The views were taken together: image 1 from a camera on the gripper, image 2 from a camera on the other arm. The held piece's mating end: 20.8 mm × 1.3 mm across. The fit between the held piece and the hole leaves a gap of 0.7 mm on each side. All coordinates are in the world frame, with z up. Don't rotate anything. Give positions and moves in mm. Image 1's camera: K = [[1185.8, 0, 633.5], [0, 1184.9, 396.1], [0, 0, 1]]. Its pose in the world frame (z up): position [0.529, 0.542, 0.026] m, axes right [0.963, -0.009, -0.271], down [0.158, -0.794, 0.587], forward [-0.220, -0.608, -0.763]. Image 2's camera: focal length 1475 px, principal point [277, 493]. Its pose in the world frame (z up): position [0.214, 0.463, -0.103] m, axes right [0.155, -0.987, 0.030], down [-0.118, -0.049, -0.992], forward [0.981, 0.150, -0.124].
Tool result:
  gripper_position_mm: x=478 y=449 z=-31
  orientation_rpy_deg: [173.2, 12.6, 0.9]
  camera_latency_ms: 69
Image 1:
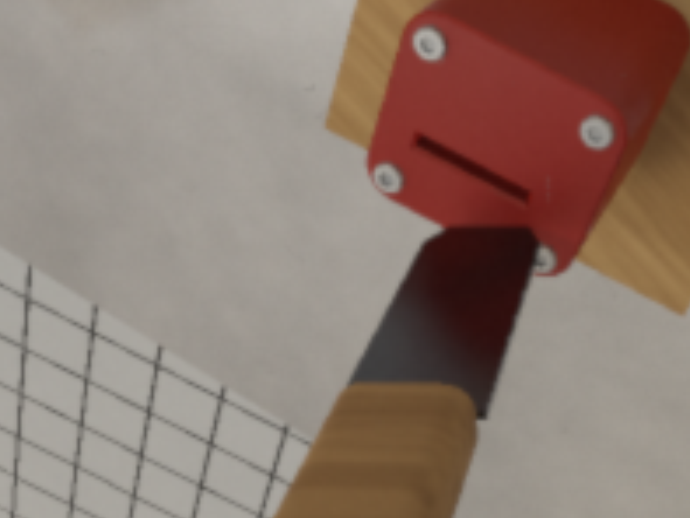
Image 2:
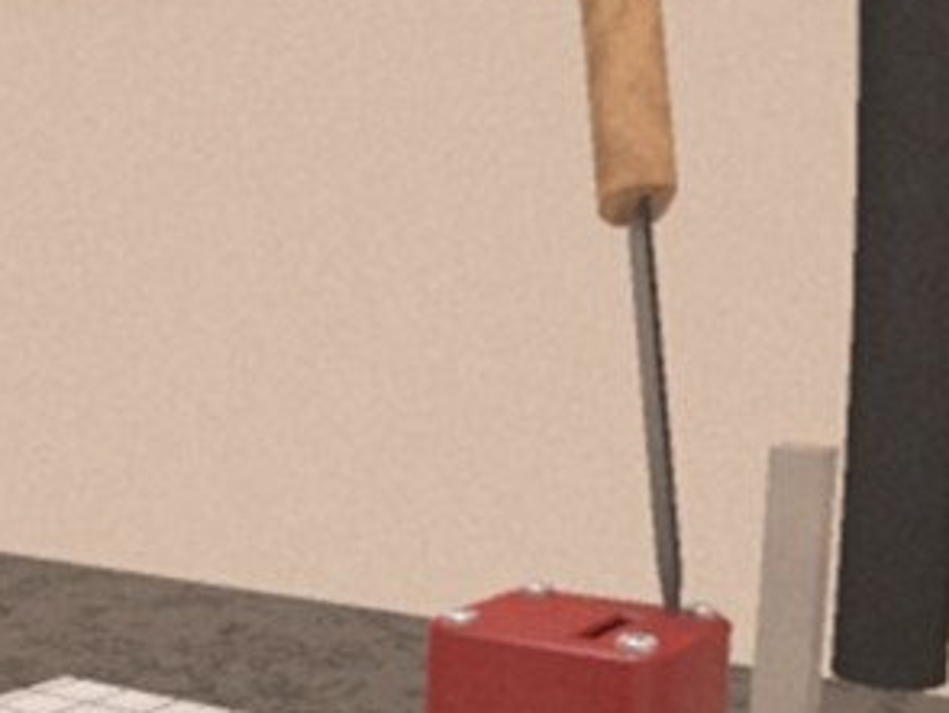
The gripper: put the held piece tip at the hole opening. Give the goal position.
x=475 y=459 z=-33

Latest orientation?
[173.2, 12.6, 0.9]
